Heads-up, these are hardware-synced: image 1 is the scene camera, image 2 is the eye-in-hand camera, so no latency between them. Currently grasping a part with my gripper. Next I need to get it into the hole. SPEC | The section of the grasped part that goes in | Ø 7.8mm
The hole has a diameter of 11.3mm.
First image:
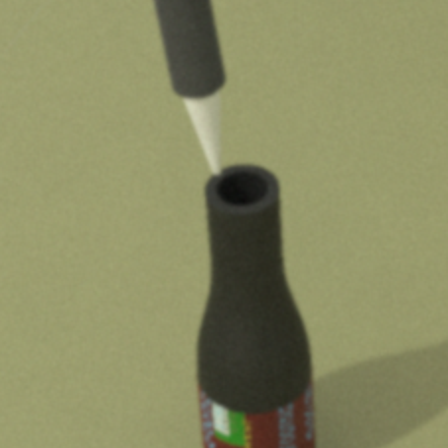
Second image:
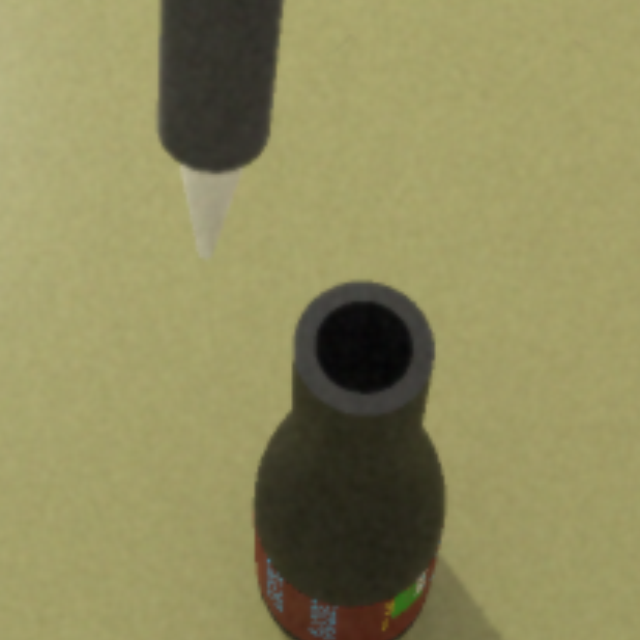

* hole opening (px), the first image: (242, 188)
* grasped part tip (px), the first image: (217, 172)
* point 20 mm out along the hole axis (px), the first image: (237, 117)
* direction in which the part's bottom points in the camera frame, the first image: [0.12, 0.80, 0.58]
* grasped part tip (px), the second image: (205, 252)
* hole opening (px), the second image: (363, 346)
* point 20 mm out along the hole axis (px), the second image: (371, 270)
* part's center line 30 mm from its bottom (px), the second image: (216, 78)
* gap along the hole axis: 20 mm
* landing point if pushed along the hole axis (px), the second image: (212, 330)
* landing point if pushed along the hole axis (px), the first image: (222, 244)
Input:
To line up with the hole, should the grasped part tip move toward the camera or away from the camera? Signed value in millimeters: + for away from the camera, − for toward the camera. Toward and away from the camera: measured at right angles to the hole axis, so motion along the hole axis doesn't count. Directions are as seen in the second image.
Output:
-2
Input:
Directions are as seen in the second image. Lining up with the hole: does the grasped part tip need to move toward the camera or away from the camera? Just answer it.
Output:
toward
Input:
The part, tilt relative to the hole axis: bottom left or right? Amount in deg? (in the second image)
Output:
left, 4°
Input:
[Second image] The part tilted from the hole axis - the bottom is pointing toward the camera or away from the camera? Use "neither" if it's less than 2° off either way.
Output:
toward
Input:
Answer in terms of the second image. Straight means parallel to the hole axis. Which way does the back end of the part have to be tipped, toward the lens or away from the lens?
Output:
Toward the lens
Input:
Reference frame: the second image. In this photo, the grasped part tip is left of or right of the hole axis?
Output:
left
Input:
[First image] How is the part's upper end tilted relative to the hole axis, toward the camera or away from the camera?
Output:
away
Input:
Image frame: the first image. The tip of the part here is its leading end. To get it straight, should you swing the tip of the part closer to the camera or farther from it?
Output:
farther
